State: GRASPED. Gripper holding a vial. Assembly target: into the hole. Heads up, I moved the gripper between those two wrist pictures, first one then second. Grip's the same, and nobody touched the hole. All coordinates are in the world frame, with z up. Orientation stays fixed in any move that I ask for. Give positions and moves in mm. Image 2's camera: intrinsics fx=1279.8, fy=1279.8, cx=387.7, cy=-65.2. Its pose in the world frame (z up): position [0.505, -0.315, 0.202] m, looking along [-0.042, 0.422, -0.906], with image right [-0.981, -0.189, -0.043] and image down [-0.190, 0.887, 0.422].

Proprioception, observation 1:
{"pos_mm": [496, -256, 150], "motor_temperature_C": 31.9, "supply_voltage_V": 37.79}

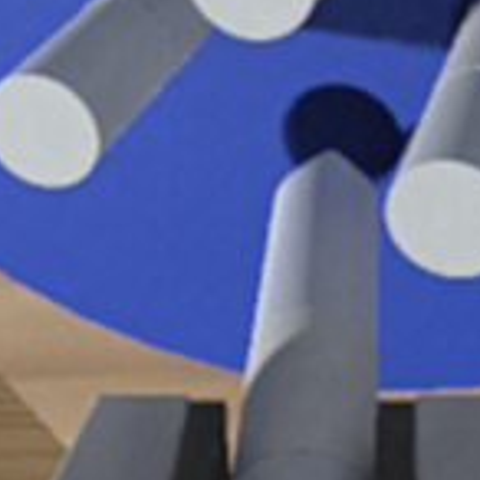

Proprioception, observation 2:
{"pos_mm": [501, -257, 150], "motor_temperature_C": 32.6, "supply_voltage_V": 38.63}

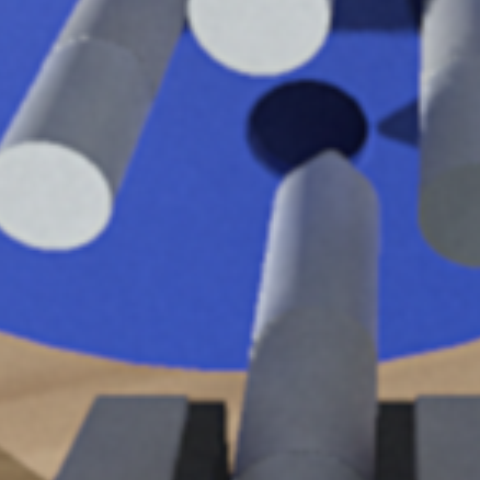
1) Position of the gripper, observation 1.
[496, -256, 150]
